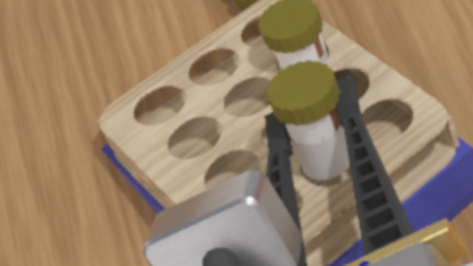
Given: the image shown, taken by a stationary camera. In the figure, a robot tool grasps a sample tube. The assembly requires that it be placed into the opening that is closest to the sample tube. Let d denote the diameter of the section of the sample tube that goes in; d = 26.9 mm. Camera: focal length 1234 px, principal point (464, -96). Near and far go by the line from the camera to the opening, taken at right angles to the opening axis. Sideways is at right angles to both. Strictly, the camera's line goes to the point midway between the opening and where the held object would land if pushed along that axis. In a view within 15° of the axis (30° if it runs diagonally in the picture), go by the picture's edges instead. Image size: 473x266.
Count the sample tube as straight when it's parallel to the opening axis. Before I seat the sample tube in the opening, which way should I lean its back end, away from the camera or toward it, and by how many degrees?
Toward the camera, by 2 degrees.
